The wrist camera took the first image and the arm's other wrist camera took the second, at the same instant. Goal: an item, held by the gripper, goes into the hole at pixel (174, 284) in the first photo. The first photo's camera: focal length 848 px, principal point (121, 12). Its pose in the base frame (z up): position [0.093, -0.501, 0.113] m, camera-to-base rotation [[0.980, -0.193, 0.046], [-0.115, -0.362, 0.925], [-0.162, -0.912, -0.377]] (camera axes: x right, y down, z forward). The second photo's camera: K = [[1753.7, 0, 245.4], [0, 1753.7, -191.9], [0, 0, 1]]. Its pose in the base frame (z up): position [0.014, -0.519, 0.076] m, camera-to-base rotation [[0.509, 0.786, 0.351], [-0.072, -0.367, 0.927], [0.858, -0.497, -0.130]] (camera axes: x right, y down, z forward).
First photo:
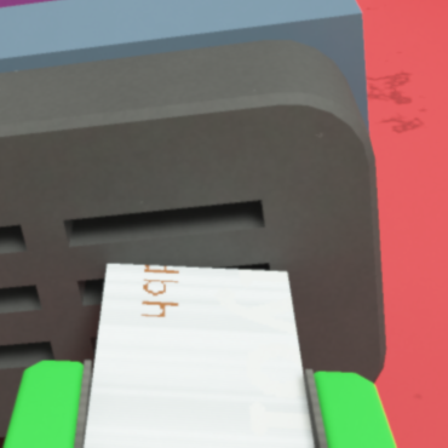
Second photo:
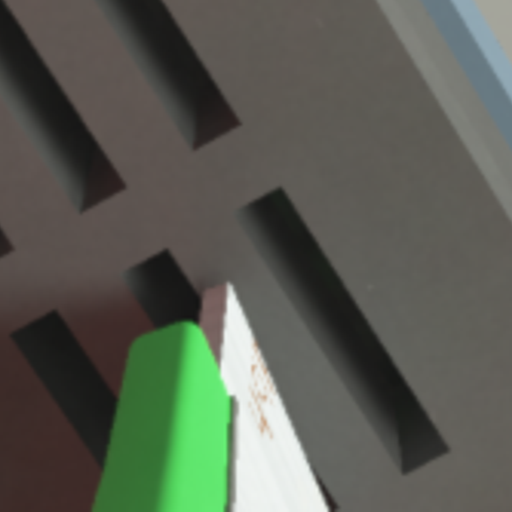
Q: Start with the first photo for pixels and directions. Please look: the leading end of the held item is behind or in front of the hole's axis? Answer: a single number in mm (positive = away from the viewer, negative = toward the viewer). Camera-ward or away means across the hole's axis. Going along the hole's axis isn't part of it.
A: -2

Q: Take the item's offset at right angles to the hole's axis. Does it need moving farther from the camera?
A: Yes.

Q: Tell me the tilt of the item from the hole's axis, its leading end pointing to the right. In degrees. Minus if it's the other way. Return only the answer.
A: 1

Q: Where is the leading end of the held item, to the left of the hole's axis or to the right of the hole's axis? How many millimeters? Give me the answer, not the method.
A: 3 mm right

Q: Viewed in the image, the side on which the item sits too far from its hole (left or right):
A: Right

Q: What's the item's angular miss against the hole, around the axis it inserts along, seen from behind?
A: 9 degrees clockwise

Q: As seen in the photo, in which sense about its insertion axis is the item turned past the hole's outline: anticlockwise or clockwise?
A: clockwise

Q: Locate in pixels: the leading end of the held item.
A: (196, 272)

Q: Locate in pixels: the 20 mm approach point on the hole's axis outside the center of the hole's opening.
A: (174, 404)

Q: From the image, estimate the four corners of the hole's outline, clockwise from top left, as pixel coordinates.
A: (76, 280), (269, 262), (272, 288), (82, 305)

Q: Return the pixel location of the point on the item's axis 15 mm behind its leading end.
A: (197, 359)

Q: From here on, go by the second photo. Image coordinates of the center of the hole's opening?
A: (231, 393)

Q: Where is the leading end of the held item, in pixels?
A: (273, 416)

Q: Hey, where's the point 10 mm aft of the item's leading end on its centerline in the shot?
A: (270, 493)

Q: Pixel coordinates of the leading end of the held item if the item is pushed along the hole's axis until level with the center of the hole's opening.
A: (273, 414)

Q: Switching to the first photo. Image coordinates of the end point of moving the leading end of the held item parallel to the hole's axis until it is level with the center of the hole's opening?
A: (196, 271)

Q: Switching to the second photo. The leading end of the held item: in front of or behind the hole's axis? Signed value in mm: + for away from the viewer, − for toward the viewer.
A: 2

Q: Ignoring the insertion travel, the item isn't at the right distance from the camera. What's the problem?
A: It's too far from the camera.

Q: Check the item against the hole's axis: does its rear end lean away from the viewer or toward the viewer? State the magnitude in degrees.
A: 1° toward
